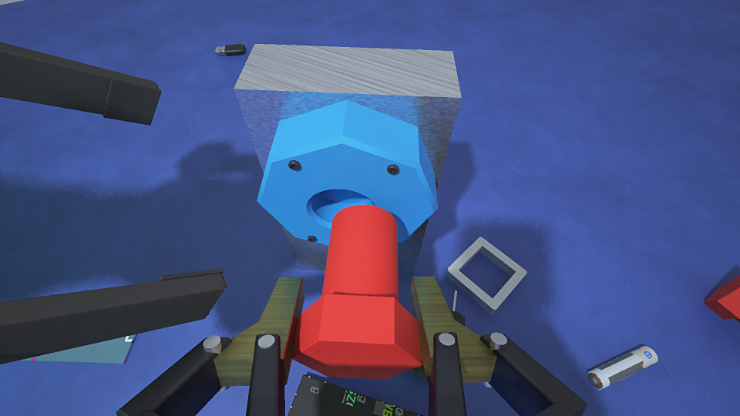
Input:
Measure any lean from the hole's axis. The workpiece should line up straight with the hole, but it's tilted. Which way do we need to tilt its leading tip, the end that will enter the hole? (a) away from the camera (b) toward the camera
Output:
b

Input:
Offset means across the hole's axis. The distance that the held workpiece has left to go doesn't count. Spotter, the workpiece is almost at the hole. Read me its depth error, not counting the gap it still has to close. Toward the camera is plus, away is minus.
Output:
+3.7 mm

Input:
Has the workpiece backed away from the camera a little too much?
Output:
No

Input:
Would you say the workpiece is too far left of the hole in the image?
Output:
No

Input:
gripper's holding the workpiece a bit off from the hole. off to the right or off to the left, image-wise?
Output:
to the right
